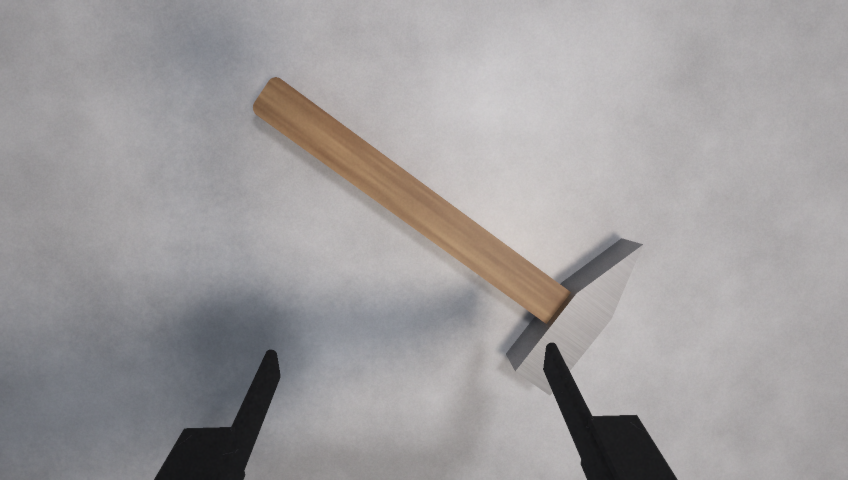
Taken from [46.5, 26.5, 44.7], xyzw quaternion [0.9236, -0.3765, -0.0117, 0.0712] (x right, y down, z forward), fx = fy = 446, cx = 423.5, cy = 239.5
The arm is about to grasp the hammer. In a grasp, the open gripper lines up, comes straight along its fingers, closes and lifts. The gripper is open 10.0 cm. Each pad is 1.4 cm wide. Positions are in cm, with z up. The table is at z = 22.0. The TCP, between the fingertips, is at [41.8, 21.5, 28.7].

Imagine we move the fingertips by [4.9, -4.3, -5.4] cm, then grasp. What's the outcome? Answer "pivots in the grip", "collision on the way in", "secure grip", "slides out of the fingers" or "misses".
secure grip

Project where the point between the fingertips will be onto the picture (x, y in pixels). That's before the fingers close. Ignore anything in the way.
[541, 309]

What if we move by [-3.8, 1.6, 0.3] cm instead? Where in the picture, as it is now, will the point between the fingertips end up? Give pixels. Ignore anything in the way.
[311, 404]
